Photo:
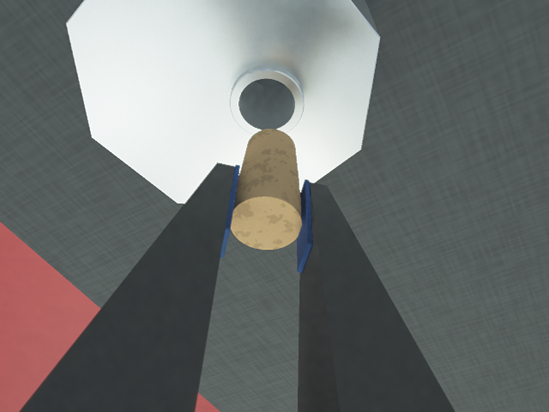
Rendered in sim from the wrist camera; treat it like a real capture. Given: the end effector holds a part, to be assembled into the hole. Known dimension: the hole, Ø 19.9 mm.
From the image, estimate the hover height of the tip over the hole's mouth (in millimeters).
14
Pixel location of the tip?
(271, 149)
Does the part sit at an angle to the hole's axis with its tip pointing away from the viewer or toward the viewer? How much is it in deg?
3 degrees toward
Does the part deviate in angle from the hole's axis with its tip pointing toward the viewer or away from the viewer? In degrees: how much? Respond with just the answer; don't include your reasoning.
3 degrees toward
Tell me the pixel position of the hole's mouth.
(266, 105)
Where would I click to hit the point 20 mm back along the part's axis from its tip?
(268, 186)
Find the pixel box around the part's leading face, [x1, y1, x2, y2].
[246, 128, 295, 169]
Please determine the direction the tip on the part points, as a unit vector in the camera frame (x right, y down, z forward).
[0.04, -0.65, 0.76]
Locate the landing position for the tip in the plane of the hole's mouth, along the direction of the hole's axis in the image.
(272, 129)
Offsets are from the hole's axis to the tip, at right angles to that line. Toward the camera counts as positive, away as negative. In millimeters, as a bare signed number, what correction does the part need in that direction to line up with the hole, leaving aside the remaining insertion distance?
9
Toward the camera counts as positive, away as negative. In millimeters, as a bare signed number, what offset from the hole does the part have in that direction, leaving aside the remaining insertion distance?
-9
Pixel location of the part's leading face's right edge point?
(295, 152)
